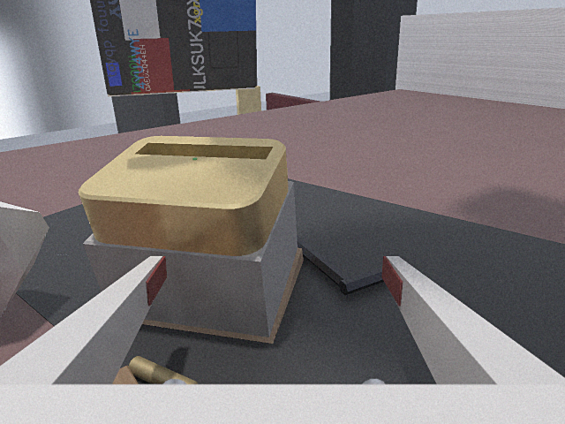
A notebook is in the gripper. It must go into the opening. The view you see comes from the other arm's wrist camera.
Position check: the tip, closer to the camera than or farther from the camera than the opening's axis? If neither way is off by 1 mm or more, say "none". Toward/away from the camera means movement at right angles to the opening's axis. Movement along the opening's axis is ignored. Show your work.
Tip at (184, 90), opening at (202, 150)
Gap along the axis ≈ 28.3 mm
Pushed straight in, it lands at (195, 150)
Its miss has a component of 1.6 px farther from the camera
Scale that way ≈ 0.84 px/mm
Offset = 1.6 / 0.84 = 1.9 mm
So: farther
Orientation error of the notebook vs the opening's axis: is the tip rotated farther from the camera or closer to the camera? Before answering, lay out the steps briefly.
If it were straight, the notebook would be seen about 75° from end-on
It's seen about 78° from end-on
Its rear end leans 78 - 75 = 3° farther from the camera, so its tip points closer to the camera
So: closer
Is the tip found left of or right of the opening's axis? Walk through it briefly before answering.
Tip at (184, 90), opening at (202, 150)
Gap along the axis ≈ 28.3 mm
Pushed straight in, it lands at (195, 150)
Its miss has a component of 7.0 px left
Scale that way ≈ 2.16 px/mm
Offset = 7.0 / 2.16 = 3.2 mm
So: left
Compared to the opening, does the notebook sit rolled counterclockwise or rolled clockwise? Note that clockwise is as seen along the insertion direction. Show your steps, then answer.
Across its tip, its midline runs from (109, 94) to (253, 86)
Matched to the opening, that would run from (121, 86) to (252, 94)
So it's rolled about 29° counterclockwise
So: counterclockwise
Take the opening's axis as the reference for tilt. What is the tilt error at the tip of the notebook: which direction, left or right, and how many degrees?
Left, 5°
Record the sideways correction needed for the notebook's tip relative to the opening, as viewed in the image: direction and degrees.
Right, 5°
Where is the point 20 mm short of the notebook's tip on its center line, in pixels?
(179, 40)
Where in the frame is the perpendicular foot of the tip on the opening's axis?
(192, 90)
